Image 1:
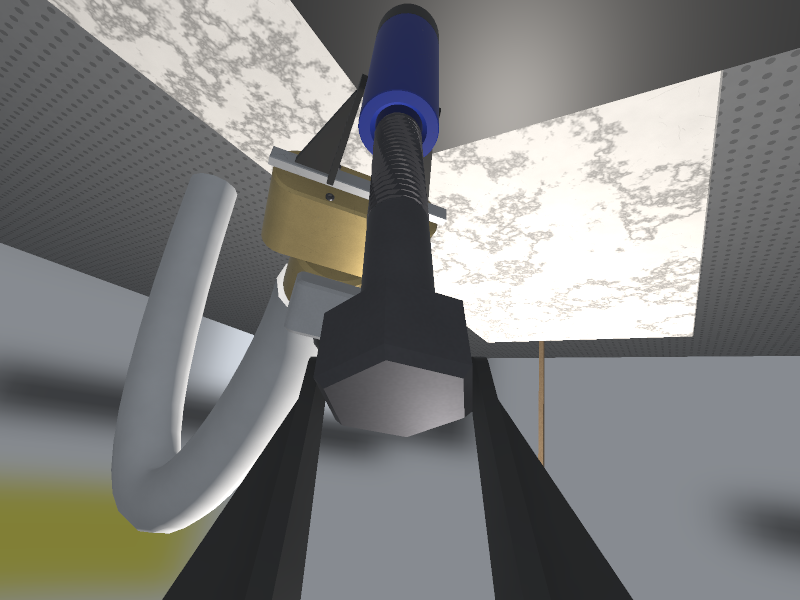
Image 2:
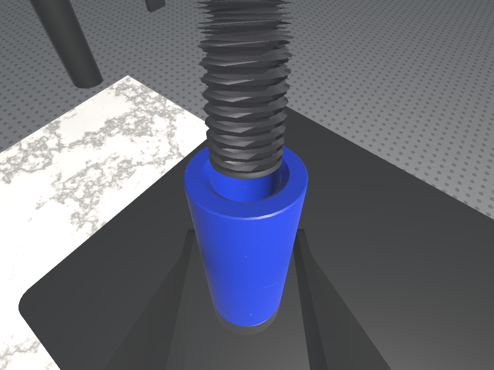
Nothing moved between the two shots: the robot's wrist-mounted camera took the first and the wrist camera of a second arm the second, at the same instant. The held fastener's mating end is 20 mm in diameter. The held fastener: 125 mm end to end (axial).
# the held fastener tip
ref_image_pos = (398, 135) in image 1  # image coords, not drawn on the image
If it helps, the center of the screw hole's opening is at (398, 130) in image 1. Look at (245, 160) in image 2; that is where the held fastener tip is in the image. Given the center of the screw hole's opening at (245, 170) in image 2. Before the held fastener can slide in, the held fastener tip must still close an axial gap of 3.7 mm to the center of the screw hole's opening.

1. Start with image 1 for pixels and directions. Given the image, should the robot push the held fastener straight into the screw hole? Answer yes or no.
No. Tilt the held fastener's back end 2.6° left and 8.2° farther from the camera, pivoting on its leading end. Then push it straight in.
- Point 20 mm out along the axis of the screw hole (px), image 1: (395, 158)
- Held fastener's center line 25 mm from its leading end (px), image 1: (397, 164)
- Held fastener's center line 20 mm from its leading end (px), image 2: (245, 82)
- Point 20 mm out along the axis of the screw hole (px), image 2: (245, 102)
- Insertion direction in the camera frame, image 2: [0.00, 0.72, 0.69]
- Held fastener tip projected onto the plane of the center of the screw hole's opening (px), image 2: (245, 170)
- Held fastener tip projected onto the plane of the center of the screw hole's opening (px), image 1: (398, 130)
